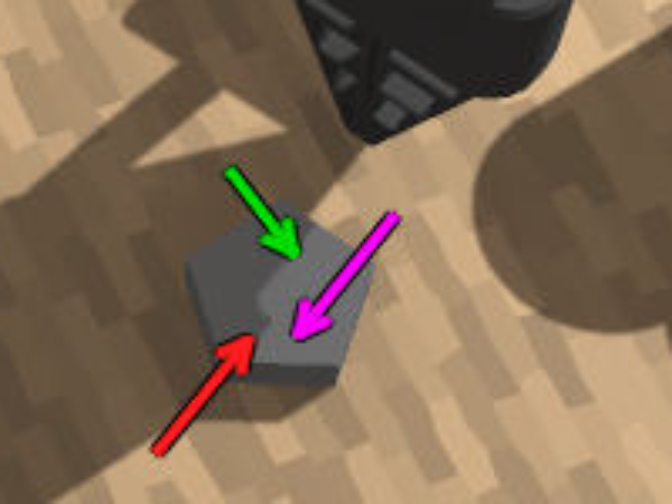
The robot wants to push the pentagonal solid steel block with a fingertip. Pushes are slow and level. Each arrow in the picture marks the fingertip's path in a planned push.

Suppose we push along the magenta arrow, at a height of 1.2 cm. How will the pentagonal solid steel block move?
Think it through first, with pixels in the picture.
The push goes from (392, 217) to (298, 333).
In the picture, it goes mostly down.
The center of mass is at (279, 300). Projected to the push's height, it's at (280, 294).
The push's line passes right of the center of mass.
Pushing down, right of the center of mass, turns it clockwise.
Answer: It slides, and turns clockwise by about 30° (seen from above).
